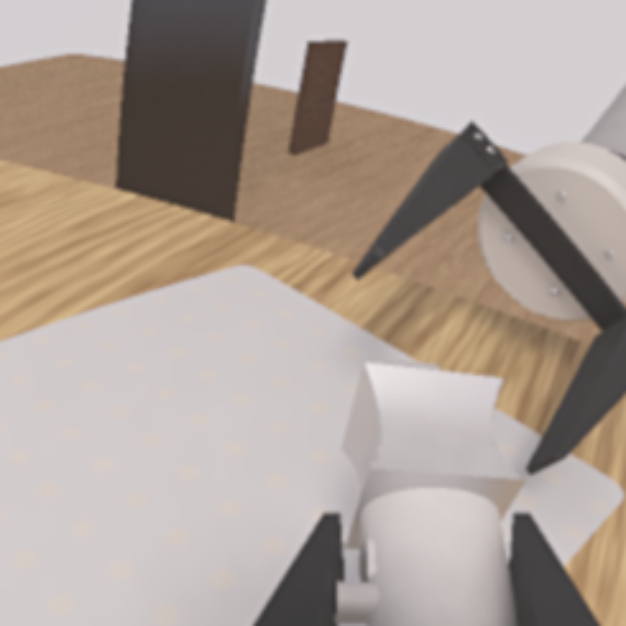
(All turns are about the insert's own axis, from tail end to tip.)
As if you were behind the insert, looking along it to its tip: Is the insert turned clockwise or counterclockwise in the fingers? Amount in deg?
15° clockwise
